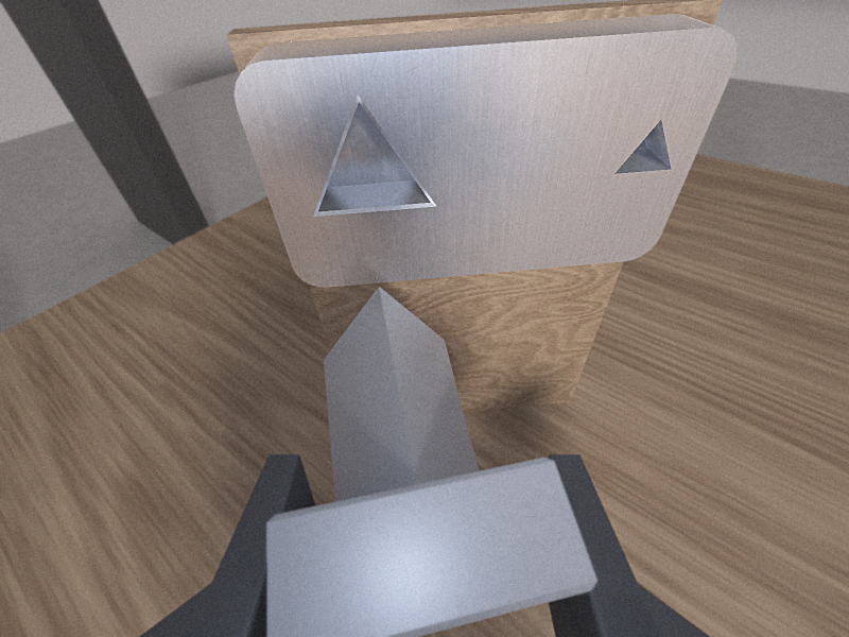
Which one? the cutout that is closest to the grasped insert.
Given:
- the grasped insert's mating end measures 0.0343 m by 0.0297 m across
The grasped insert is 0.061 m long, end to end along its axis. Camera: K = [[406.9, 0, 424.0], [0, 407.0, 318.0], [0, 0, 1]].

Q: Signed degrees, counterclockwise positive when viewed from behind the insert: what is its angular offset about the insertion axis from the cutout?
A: -3
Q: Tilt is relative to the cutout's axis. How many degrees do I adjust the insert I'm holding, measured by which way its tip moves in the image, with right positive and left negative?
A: 8°
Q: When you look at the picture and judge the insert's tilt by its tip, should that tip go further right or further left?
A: The tip should go further right.
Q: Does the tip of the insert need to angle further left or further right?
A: Further right
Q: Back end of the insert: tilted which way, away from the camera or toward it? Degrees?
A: Away from the camera, 12°
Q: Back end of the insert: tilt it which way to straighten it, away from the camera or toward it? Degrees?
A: Toward the camera, 12°
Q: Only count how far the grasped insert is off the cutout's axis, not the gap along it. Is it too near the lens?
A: No
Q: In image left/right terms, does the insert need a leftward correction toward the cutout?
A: Yes
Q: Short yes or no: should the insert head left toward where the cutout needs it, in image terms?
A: Yes
